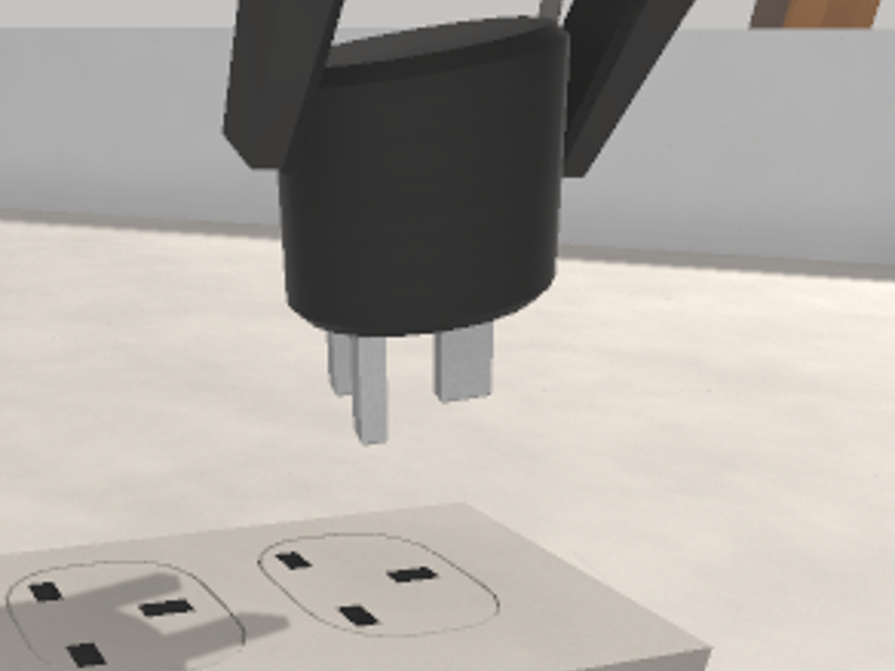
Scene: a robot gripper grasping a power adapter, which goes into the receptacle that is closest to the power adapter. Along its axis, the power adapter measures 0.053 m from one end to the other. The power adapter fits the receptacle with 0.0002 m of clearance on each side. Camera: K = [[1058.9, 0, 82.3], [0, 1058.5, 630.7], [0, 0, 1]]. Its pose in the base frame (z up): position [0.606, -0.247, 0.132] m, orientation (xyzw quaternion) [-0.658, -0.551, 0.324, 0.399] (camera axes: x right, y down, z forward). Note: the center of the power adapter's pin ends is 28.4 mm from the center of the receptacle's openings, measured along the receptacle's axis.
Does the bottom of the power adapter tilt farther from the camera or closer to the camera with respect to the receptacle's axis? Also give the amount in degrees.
6.7° farther
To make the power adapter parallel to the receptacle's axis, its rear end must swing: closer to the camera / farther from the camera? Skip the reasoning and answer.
Farther
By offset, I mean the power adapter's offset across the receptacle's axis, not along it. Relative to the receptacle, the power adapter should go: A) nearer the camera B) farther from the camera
A
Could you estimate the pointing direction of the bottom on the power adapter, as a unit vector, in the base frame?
[-0.03, 0.19, -0.98]
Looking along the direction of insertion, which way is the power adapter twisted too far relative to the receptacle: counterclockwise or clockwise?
clockwise
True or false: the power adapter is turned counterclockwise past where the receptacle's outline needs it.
False
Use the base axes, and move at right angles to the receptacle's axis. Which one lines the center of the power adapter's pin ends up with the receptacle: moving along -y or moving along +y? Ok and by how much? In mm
5.9 mm -y
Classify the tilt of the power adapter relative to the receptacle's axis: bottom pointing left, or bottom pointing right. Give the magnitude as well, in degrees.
9.0° right
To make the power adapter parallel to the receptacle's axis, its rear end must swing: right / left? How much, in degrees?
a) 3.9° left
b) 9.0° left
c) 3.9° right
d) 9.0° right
d
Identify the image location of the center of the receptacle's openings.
(373, 580)
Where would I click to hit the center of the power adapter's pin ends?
(415, 403)
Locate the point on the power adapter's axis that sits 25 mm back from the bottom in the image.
(414, 246)
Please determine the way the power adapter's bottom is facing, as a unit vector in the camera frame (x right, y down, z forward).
[0.17, 0.84, 0.52]
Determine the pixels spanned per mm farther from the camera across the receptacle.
2.4
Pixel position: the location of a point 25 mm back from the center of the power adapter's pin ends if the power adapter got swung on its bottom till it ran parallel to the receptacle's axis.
(442, 242)
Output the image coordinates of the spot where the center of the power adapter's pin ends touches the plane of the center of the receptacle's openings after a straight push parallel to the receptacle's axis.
(389, 561)
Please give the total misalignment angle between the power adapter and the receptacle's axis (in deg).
11.2
